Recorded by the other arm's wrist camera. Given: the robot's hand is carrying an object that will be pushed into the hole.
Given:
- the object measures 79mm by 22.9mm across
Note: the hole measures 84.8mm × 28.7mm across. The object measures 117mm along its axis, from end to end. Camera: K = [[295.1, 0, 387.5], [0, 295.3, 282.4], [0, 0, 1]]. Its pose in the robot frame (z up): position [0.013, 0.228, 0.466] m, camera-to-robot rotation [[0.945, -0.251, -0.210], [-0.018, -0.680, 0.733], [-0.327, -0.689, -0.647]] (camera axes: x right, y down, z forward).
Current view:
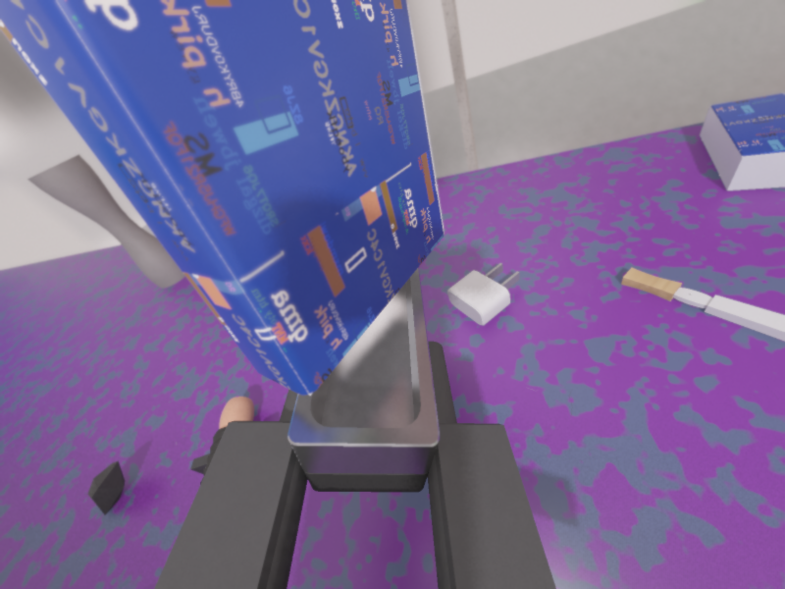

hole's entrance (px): (371, 304)
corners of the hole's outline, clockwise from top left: (344, 239), (406, 240), (422, 428), (305, 427)
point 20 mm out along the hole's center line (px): (370, 258)
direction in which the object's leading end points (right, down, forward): [0.24, 0.81, 0.54]
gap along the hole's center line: 8 mm
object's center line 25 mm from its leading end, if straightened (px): (366, 222)
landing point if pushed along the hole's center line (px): (368, 307)
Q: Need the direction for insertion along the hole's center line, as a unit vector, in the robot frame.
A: [-0.35, -0.04, -0.94]
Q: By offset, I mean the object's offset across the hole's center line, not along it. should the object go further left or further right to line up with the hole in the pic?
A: further right
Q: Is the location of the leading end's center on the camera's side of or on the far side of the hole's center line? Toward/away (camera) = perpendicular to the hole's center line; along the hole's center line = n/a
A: camera's side
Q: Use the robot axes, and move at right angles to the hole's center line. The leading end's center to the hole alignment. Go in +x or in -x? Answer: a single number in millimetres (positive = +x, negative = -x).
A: 1
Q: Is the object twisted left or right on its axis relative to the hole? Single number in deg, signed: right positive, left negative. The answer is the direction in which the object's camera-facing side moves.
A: -31
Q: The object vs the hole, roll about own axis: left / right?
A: left
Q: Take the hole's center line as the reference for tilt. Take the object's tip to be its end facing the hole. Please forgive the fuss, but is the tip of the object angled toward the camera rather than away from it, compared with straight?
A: Yes
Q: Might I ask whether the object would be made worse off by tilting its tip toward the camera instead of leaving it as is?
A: Yes
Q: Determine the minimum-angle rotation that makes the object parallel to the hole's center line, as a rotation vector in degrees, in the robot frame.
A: [7, 15, -3]
